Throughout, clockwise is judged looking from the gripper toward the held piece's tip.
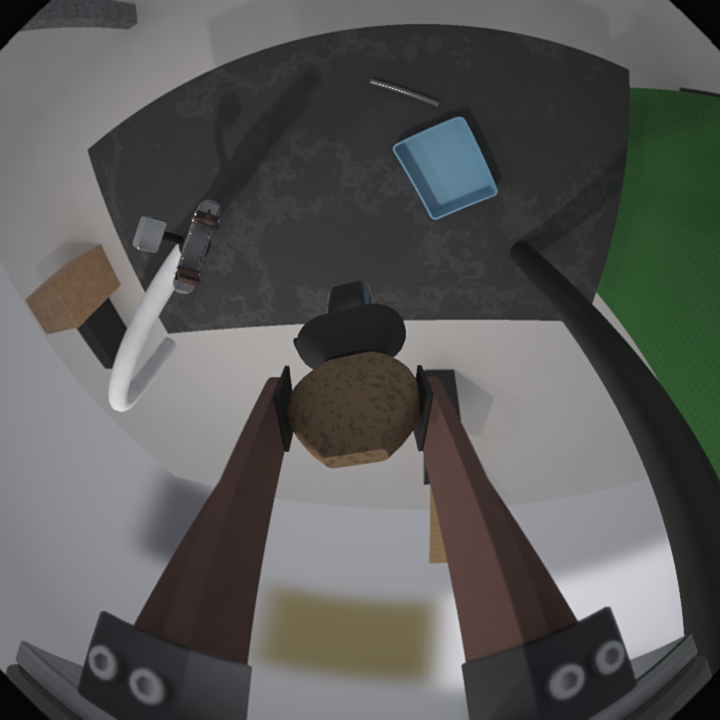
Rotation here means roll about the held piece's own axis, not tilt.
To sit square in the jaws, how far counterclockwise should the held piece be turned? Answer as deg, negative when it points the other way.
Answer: -14
